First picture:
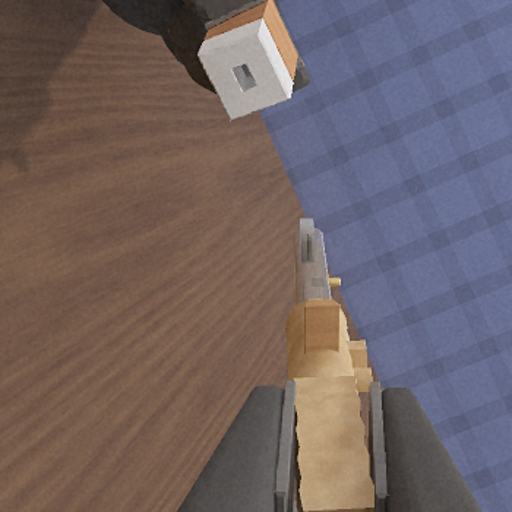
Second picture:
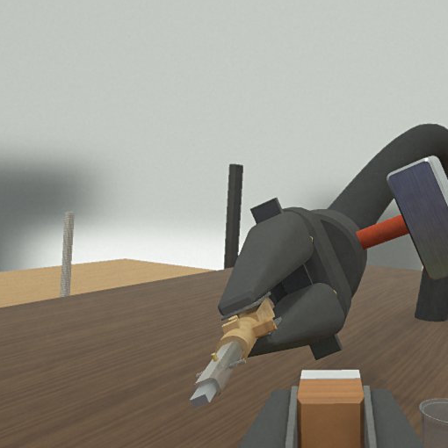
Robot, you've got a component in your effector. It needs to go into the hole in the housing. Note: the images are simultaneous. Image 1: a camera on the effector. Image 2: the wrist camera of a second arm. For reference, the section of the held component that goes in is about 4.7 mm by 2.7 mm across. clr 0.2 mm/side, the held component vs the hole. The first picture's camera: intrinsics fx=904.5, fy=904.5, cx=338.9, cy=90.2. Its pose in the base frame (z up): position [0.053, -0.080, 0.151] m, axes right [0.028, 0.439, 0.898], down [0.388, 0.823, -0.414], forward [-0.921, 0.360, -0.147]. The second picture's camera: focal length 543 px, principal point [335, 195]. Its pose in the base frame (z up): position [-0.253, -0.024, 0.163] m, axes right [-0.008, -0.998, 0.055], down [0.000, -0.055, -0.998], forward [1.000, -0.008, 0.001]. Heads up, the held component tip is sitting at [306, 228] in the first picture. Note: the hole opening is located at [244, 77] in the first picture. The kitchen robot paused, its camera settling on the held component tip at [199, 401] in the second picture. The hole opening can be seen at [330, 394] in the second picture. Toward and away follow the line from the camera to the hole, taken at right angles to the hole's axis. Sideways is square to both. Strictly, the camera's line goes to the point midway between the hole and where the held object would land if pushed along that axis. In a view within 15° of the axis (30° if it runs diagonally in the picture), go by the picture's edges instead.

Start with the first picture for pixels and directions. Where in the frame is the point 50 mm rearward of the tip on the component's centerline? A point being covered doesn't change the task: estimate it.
[321, 377]

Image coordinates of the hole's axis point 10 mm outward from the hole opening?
[237, 99]

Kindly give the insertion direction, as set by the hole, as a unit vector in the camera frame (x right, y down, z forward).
[0.02, -0.41, 0.91]

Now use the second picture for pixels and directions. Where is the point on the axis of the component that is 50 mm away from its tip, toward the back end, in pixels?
[240, 337]

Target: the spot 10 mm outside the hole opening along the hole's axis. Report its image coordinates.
[330, 383]

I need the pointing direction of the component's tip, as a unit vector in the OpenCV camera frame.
[-0.04, 0.08, -1.00]

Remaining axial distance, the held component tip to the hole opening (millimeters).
1.7 mm

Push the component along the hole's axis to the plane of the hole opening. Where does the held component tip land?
[198, 403]

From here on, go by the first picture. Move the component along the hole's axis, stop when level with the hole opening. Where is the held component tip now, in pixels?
[306, 224]

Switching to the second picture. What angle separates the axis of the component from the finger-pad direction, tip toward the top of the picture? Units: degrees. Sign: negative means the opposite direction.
-5

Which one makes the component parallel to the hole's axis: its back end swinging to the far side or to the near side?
far side

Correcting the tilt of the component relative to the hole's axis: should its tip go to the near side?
yes

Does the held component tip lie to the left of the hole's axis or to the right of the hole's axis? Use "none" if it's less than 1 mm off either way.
left

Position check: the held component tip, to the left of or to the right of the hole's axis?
left

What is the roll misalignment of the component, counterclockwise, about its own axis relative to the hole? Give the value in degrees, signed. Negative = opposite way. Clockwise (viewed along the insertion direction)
-23

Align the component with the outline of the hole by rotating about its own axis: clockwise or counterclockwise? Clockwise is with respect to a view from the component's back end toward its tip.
counterclockwise

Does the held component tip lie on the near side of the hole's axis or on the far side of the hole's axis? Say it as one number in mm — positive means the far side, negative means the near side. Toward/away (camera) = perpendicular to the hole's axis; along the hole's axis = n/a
14.2

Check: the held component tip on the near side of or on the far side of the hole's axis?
far side
